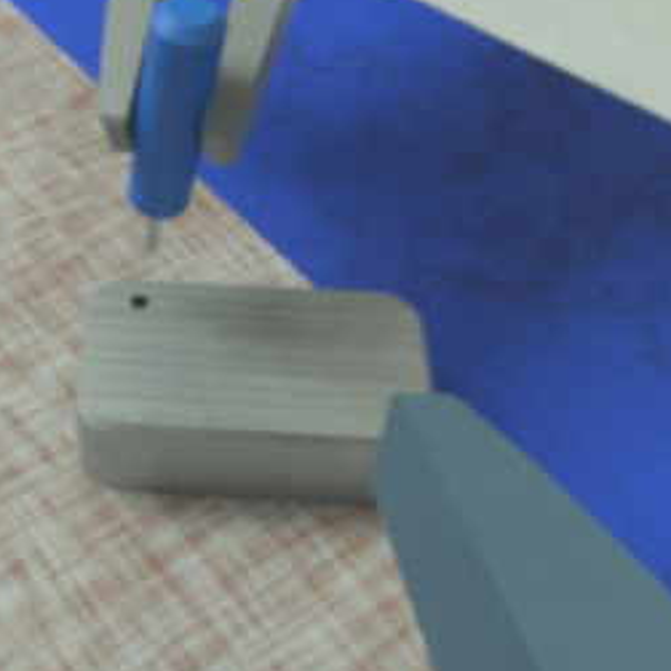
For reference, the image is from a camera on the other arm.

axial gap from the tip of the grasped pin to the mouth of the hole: 9 mm
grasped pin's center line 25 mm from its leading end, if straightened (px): [151, 156]
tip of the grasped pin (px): [147, 259]
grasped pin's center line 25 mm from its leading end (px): [164, 164]
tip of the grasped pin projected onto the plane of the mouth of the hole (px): [146, 292]
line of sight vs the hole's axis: 42°
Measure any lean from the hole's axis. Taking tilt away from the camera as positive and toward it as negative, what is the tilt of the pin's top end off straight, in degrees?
-4°
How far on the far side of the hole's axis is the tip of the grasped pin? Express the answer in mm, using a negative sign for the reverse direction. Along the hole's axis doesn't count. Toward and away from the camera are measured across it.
+3
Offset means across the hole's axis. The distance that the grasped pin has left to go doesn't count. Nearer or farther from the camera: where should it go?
nearer
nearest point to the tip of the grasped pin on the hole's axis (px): [140, 268]
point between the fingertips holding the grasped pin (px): [166, 145]
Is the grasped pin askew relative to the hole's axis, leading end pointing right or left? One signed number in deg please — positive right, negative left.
-5
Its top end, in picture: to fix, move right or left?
left
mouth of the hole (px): [139, 301]
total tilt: 7°
